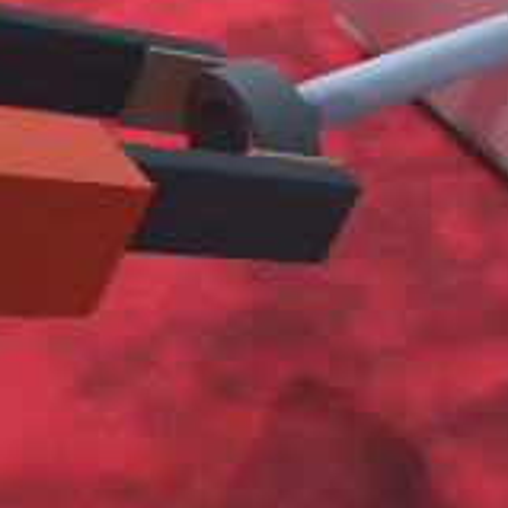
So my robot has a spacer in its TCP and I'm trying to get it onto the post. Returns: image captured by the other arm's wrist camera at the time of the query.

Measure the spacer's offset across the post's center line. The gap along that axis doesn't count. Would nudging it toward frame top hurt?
No
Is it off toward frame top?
No
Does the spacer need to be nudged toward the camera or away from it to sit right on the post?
Away from it
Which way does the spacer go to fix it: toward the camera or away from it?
Away from the camera, 3.9 mm.
